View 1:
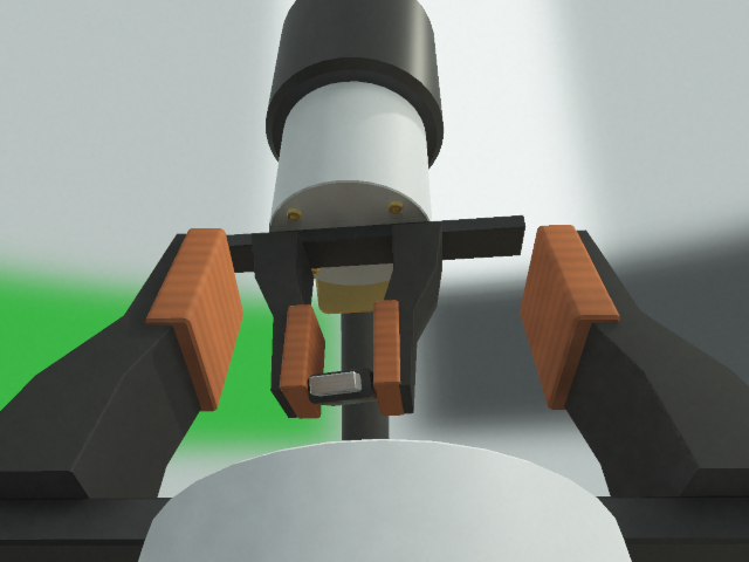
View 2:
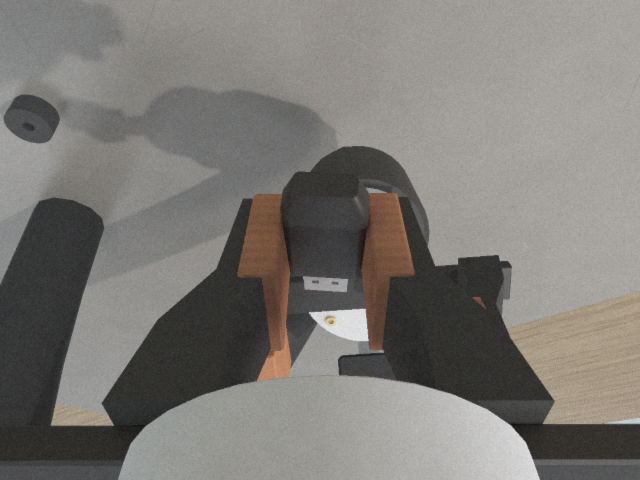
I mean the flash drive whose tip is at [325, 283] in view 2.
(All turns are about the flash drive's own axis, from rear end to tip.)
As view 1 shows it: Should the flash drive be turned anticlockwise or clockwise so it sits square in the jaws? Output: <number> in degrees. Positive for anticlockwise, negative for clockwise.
-5
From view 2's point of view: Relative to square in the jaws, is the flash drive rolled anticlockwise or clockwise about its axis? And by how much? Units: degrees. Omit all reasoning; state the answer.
5° clockwise
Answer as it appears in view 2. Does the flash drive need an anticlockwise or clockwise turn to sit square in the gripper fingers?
anticlockwise
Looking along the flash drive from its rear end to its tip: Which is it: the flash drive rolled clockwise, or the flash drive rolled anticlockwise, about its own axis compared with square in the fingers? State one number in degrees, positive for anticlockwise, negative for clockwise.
-5
